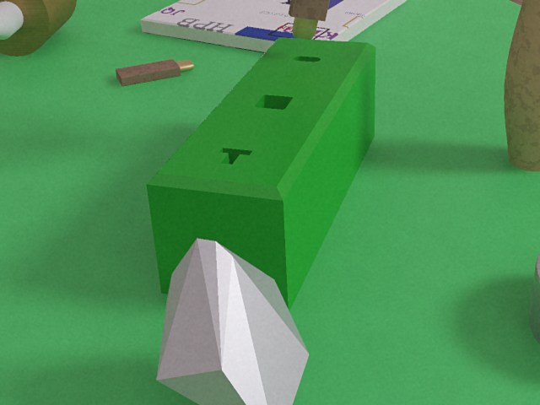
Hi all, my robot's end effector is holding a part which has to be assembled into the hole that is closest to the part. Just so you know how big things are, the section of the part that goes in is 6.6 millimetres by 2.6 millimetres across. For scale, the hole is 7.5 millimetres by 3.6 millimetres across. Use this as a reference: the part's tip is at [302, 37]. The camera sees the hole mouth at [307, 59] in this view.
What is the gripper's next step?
Swing the part's back end 13° to the left and 4° toward the viewer, pivoting on its bottom. Twist it 27° clockwise, as seen from its back end. Shift the part 0.10 cm to the right and 0.14 cm toward the viewer. Then push it straight in.
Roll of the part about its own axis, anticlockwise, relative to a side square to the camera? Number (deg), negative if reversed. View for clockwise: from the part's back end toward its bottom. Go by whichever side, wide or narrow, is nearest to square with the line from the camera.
15
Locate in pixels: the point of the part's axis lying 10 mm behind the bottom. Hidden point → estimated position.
[310, 1]
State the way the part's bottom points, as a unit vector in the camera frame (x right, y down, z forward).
[-0.18, 0.88, 0.44]
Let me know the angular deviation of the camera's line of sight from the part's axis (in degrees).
75°
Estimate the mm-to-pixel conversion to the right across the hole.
3.7
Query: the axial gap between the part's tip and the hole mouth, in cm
0.56 cm
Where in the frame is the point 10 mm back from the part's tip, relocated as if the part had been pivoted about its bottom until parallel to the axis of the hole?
[301, 1]
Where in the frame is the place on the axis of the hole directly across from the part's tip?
[306, 39]
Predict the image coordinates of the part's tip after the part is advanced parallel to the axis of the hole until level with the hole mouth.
[303, 57]
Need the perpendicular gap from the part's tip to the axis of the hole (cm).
0.18 cm
